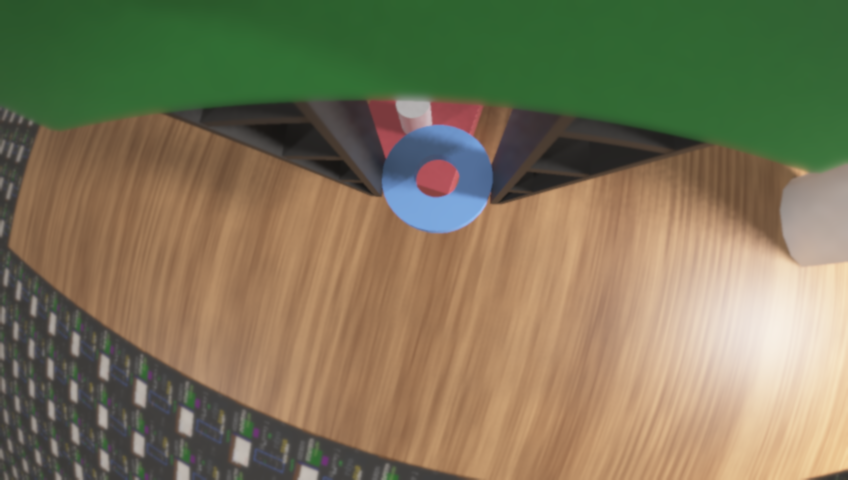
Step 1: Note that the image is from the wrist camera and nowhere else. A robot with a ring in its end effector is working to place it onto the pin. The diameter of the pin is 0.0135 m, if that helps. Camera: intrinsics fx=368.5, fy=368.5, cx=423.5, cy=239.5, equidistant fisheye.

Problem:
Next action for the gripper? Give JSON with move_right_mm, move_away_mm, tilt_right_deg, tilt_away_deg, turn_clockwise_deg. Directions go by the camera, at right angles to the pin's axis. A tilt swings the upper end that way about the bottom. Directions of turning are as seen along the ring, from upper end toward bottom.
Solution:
{"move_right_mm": -4.9, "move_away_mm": 36.2, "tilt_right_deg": 3, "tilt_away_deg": 0, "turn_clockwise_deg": 0}

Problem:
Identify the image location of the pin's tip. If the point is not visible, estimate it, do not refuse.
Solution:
[412, 103]

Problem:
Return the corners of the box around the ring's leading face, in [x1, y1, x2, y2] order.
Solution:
[385, 131, 491, 233]

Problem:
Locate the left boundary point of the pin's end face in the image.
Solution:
[396, 105]

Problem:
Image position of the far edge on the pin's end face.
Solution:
[410, 88]

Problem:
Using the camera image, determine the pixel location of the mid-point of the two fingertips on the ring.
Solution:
[437, 180]

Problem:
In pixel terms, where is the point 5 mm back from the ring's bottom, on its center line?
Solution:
[436, 176]

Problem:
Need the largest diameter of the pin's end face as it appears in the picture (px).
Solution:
34

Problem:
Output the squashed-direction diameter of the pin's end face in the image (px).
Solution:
29

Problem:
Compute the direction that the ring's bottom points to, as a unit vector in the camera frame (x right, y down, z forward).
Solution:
[0.11, 0.12, 0.99]

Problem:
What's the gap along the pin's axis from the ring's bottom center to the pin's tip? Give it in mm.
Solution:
8.6 mm

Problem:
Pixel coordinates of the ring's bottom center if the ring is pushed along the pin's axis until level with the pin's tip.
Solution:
[438, 187]
